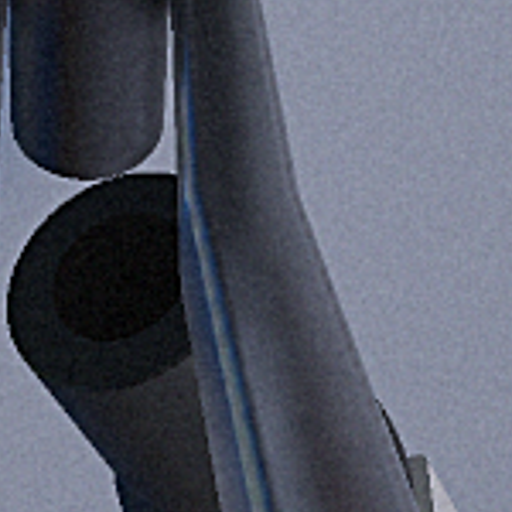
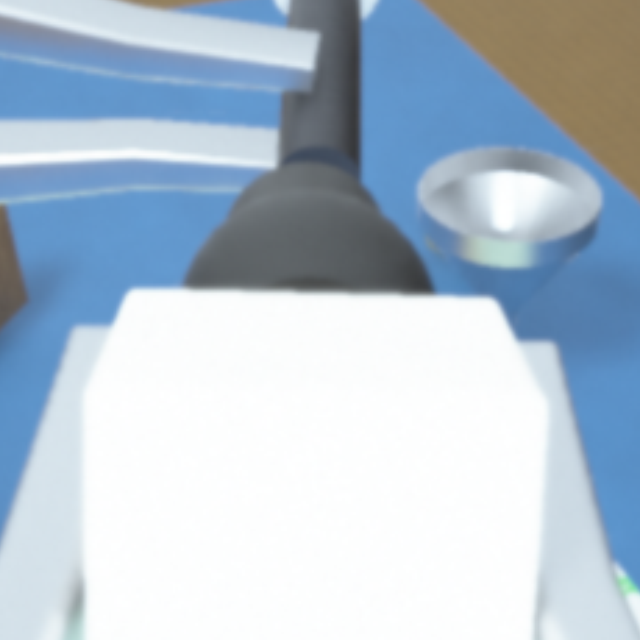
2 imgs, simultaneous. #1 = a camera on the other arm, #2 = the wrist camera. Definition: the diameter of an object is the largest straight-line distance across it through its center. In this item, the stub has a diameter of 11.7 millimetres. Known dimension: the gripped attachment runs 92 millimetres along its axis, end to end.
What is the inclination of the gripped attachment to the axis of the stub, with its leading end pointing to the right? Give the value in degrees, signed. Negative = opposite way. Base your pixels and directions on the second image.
-1
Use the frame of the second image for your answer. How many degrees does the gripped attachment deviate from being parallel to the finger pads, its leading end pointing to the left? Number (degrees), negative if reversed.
+1
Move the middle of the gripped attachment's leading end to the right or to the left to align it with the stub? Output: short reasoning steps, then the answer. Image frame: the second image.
Leading end at [305, 244], stub at [318, 183]
Gap along the axis ≈ 18.6 mm
Pushed straight on, it lands at [309, 164]
Its miss has a component of 9.4 px to the left
Scale that way ≈ 7.47 px/mm
Offset = 9.4 / 7.47 = 1.3 mm
Final answer: right
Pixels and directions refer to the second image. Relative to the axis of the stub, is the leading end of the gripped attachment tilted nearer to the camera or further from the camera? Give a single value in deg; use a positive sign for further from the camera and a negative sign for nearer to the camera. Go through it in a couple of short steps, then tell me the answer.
If it were straight, the gripped attachment would be seen about 35° from end-on
It's seen about 12° from end-on
Its rear end leans 35 - 12 = 23° nearer to the camera, so its leading end points further from the camera
Final answer: +23
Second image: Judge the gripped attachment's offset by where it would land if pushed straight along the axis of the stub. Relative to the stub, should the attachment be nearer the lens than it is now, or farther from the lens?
Farther
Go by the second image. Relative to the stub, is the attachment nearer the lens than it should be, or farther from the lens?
Nearer
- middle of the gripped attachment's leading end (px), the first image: [120, 275]
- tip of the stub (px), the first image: [87, 119]
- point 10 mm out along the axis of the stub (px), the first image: [86, 199]
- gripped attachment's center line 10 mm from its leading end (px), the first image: [162, 336]
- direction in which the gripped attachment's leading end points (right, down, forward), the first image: [-0.36, -0.67, -0.66]
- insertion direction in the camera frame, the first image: [0.03, -0.73, -0.68]
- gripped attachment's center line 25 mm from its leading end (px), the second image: [307, 292]
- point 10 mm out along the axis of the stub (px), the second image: [316, 224]
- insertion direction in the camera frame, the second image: [-0.01, -0.59, 0.80]
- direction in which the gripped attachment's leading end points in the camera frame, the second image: [-0.05, -0.24, 0.97]
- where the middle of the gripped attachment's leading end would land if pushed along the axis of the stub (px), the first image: [124, 131]
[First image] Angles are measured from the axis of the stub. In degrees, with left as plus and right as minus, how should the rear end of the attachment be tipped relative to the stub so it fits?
+23°
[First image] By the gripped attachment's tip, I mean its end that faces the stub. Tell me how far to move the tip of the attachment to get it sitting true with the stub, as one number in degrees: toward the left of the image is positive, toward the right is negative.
-23°
